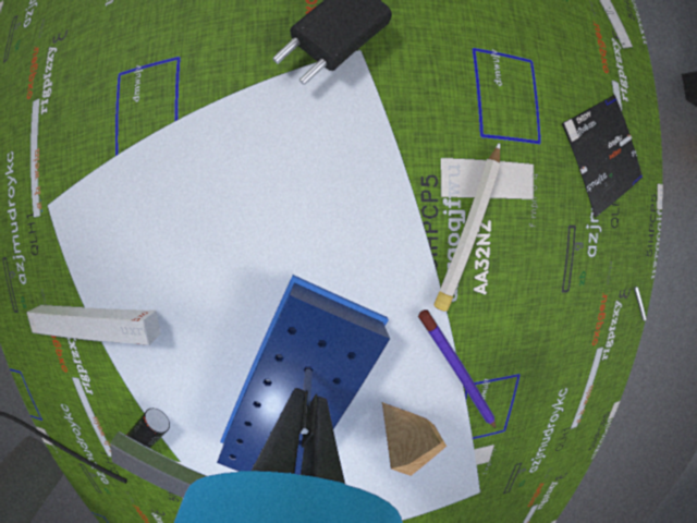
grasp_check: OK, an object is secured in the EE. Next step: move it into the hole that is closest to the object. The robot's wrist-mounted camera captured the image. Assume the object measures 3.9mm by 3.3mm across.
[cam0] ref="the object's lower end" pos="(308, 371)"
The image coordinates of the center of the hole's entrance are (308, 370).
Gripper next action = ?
It's lined up and straight, so push it straight in.

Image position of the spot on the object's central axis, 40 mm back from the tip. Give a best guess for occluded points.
(304, 423)

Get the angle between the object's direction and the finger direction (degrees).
6.1°

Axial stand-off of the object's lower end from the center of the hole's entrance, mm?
2.1 mm

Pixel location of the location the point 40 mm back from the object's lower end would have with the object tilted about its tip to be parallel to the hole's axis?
(304, 423)

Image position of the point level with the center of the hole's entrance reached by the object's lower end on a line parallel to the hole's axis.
(308, 369)

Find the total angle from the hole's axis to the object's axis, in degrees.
0.7°
